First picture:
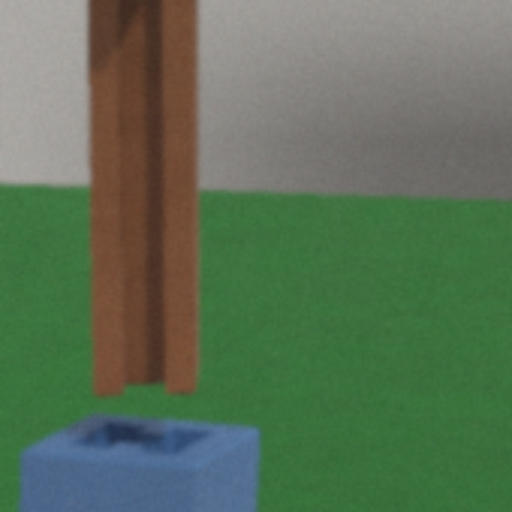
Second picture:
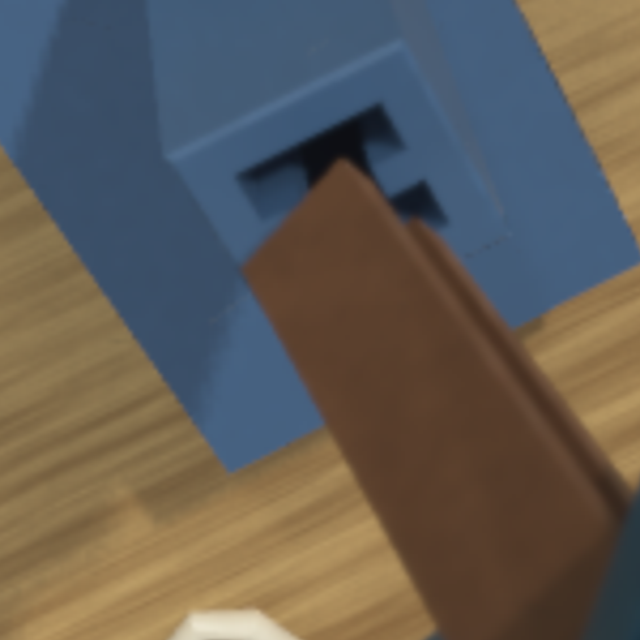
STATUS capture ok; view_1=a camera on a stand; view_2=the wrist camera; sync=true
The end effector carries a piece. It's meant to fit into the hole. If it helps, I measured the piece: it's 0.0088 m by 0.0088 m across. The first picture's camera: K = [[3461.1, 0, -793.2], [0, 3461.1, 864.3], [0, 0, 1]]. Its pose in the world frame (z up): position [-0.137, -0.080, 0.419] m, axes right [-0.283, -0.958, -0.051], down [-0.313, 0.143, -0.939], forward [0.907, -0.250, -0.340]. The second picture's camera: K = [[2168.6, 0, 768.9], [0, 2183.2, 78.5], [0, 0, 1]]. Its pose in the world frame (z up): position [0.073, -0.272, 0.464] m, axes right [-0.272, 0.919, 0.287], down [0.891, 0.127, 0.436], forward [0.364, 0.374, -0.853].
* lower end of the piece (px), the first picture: [146, 379]
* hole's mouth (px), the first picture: [141, 438]
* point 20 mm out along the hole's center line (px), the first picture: [150, 217]
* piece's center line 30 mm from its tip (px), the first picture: [143, 54]
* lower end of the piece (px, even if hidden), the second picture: [341, 250]
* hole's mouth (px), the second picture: [344, 200]
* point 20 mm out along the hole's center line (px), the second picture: [387, 377]
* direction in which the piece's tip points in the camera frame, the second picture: [-0.43, -0.34, 0.84]
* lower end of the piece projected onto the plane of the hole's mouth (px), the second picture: [331, 207]
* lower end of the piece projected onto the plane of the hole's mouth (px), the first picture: [144, 436]
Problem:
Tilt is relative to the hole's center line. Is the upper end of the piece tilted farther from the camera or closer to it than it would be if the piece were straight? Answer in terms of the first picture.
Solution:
closer
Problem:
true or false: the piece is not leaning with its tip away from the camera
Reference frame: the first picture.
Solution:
false
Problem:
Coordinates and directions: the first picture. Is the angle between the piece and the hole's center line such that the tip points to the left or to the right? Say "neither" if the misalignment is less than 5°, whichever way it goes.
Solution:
neither
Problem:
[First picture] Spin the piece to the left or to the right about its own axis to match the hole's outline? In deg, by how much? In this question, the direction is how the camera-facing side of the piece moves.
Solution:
left, 18°
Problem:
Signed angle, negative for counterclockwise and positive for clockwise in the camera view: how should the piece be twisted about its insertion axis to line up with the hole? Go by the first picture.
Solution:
18°
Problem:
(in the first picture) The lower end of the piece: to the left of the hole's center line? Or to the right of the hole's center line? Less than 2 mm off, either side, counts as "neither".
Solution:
neither
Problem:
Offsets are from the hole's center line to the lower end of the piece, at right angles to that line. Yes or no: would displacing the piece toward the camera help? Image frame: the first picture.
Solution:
Yes
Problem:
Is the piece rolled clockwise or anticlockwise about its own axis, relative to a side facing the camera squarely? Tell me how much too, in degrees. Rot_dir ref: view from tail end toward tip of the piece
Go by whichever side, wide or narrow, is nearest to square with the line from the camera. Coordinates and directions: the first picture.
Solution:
clockwise, 3°
